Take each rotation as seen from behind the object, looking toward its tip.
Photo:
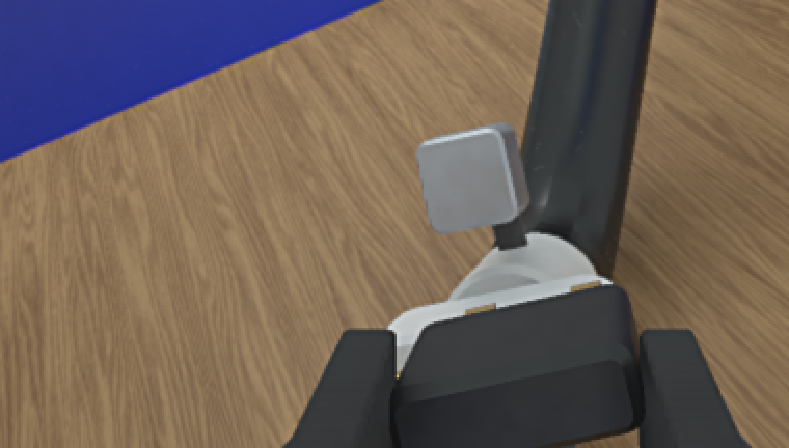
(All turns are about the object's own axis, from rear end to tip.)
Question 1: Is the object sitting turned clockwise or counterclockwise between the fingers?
counterclockwise
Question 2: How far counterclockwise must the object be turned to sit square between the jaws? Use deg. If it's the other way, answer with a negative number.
-14
